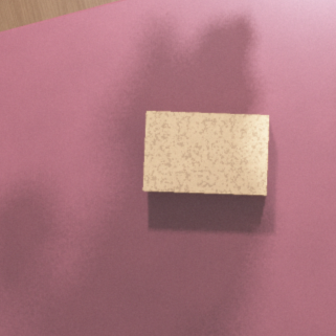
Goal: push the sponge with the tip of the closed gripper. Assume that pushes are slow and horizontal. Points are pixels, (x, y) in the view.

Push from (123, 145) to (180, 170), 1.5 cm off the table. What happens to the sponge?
It slides, and turns counterclockwise by about 20° (seen from above).
